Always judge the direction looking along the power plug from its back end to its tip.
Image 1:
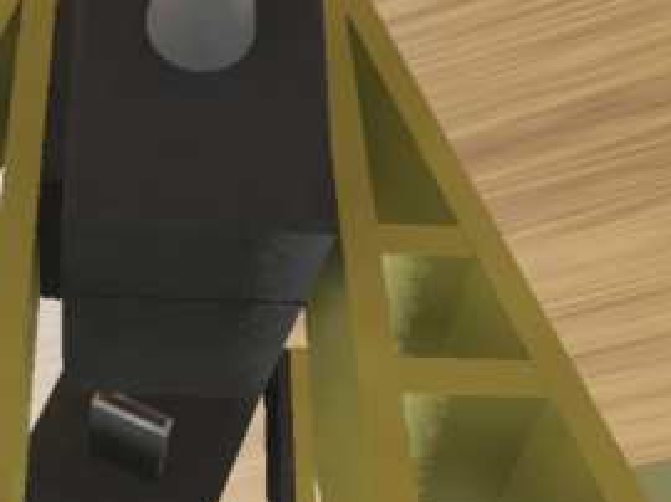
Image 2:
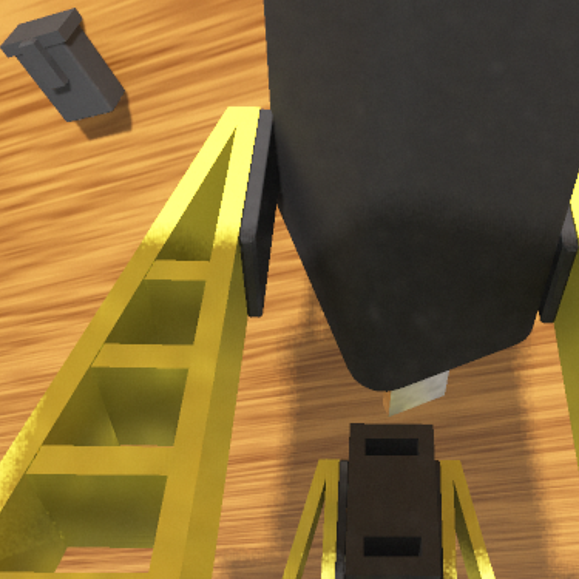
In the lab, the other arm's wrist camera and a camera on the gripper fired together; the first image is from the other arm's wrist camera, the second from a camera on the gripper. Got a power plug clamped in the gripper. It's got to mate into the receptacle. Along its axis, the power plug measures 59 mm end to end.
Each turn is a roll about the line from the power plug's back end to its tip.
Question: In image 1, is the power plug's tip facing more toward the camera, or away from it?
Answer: Toward
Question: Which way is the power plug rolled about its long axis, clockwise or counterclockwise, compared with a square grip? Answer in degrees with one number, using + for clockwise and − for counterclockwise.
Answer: -23
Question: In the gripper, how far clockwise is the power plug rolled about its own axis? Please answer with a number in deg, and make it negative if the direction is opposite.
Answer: -23
